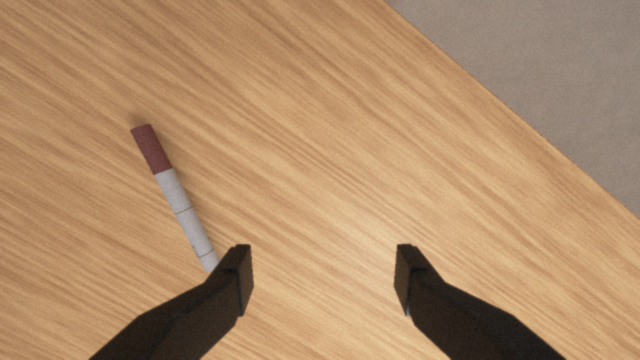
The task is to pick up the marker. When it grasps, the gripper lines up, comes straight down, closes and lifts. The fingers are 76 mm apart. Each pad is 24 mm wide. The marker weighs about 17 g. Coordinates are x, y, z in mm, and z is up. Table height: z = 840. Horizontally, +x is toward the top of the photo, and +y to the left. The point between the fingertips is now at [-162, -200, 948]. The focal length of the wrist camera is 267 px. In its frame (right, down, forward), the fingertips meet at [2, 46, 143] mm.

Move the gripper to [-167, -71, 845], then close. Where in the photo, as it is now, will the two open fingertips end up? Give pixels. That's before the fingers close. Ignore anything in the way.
[139, 205] and [222, 205]

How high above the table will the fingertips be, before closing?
5 mm

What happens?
It's held firmly, and lifts cleanly.

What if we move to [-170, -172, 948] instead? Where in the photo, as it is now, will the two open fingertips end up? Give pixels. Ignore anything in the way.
[202, 278] and [342, 277]

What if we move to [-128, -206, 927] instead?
[269, 193] and [400, 193]

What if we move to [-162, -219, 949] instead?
[289, 267] and [432, 267]

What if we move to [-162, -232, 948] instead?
[312, 266] and [454, 266]

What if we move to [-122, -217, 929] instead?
[286, 184] and [421, 183]

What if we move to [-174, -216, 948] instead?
[284, 284] and [423, 284]
